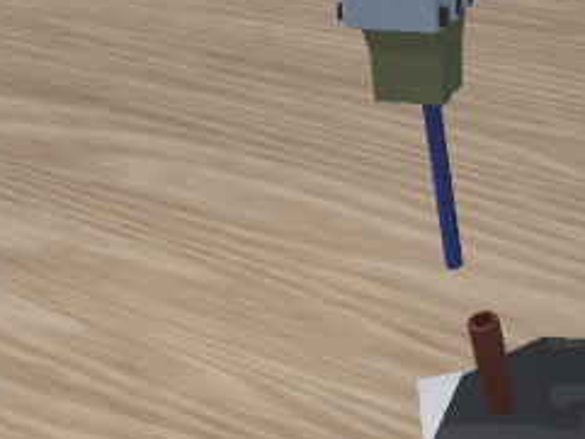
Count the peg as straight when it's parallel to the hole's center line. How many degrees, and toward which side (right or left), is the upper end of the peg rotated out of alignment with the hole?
5° to the right
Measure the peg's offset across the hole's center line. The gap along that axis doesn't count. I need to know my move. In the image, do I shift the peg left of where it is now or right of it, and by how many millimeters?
Right of it, 3.9 mm
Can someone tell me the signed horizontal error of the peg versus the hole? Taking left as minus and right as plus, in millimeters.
-3.9 mm
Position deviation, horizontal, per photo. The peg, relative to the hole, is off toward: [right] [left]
Left
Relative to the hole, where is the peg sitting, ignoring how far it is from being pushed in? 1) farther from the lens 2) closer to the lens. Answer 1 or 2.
1
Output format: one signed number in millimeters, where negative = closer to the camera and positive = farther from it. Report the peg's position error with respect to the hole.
10.1
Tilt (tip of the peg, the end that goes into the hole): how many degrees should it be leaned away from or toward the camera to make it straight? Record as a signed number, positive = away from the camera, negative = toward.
16°
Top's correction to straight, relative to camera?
16° toward the camera.
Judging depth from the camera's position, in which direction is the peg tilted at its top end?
Away from the camera's position
